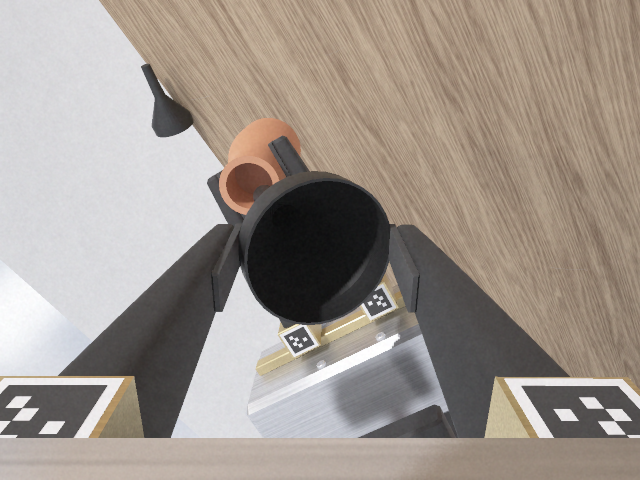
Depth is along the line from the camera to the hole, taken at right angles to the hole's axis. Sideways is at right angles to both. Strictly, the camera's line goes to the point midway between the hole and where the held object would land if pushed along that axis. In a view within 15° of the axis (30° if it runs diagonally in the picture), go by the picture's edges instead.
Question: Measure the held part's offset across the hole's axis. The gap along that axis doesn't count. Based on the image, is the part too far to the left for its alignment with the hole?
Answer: No
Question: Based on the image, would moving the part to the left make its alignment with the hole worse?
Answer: No
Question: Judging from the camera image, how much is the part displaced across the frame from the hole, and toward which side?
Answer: 8 mm toward the right
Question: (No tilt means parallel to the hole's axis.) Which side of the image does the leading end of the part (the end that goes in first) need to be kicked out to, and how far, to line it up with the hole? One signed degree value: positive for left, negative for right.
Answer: -17°
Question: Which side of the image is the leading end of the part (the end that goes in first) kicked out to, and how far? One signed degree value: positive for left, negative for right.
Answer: 17°
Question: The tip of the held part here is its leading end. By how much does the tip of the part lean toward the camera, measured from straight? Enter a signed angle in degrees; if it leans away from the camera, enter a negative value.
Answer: -10°
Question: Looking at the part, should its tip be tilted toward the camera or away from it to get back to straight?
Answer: toward
